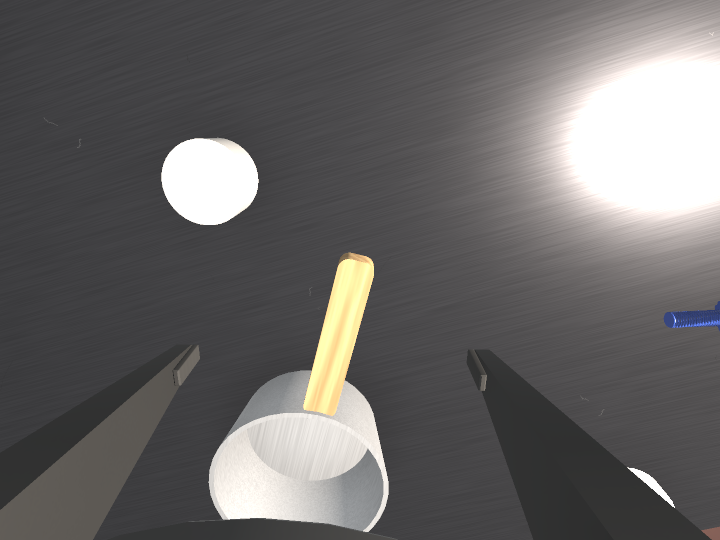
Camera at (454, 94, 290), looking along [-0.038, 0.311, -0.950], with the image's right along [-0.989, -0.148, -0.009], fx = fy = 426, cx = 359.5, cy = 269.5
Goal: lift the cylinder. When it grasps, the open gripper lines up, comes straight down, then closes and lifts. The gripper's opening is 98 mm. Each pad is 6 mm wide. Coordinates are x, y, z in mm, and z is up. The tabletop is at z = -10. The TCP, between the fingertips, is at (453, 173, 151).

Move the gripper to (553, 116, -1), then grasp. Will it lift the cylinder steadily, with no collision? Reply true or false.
false
